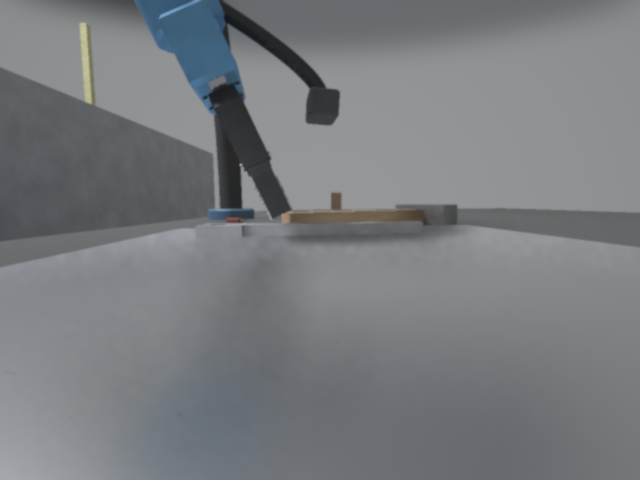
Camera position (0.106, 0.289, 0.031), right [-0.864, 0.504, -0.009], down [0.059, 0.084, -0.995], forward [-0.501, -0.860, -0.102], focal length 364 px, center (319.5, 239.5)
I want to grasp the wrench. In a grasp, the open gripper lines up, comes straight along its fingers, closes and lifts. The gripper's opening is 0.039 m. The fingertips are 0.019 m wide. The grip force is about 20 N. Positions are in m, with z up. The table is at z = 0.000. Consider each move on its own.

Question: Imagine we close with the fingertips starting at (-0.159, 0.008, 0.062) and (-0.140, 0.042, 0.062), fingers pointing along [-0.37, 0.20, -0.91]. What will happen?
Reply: The fingers miss it, and close on air.

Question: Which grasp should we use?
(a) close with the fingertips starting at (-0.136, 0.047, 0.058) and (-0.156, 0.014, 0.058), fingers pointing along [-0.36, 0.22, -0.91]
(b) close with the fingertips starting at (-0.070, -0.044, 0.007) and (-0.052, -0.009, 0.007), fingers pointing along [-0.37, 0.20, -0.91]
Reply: (b)

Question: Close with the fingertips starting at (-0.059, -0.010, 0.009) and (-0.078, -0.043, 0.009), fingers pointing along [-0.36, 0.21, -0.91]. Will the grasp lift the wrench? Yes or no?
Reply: Yes

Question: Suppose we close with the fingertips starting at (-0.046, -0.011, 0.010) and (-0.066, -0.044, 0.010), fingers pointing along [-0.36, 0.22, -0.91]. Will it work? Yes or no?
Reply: Yes

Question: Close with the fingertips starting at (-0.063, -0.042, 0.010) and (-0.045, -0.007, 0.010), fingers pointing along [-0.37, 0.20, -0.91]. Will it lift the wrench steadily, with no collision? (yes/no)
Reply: yes

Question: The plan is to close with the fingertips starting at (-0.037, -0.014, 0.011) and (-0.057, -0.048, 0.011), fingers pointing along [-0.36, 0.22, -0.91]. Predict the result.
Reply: It's held firmly, and lifts cleanly.

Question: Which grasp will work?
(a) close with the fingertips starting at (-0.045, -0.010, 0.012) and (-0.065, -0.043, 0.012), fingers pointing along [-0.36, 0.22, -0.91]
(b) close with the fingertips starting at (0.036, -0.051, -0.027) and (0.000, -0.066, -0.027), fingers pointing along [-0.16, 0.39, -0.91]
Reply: (a)
